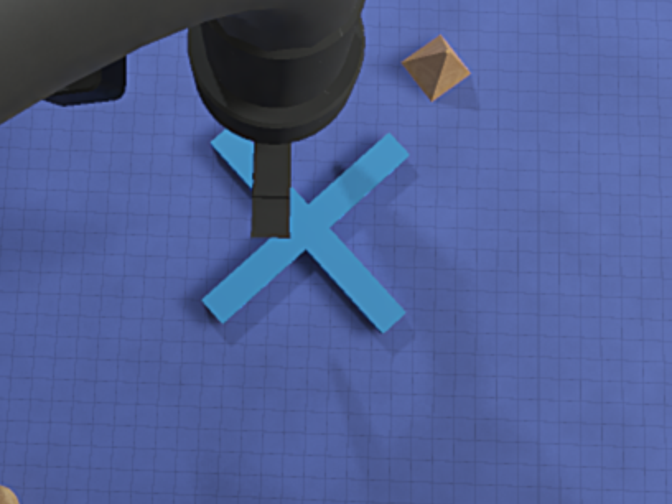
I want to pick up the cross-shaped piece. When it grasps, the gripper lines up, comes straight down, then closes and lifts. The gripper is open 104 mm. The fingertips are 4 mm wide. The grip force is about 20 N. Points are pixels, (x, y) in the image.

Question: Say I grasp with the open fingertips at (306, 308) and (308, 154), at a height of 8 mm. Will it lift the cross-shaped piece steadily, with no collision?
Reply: Yes
